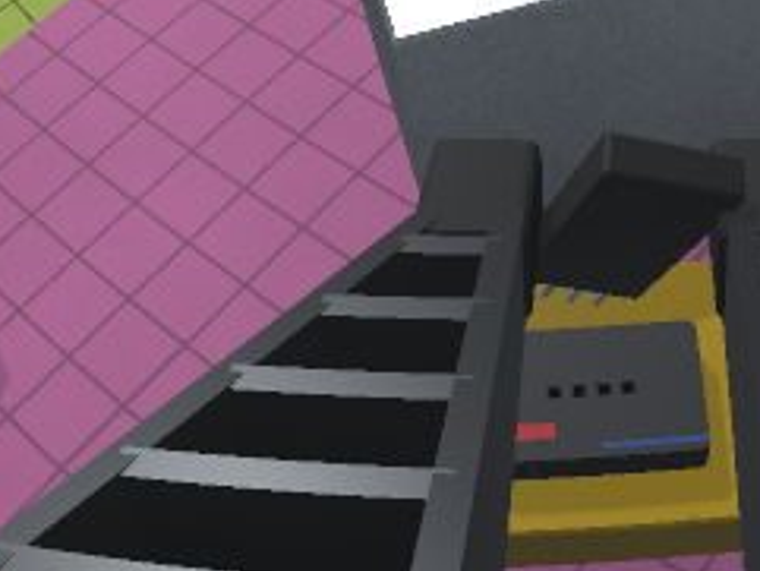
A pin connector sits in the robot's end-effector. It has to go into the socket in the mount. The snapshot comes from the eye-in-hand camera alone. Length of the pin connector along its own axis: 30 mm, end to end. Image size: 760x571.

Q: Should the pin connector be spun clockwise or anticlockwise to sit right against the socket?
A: anticlockwise
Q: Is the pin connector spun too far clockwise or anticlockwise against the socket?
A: clockwise
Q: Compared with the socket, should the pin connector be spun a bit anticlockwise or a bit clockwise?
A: anticlockwise
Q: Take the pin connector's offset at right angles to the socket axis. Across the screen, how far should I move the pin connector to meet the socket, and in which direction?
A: 3 mm to the right
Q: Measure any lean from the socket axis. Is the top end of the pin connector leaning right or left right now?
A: Right
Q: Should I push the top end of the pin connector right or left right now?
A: Left
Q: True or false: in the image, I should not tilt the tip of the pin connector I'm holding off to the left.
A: True
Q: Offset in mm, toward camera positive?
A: -3 mm
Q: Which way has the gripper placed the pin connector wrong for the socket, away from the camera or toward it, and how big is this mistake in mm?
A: Away from the camera, 3 mm.
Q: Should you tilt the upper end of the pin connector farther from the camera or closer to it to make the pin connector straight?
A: farther
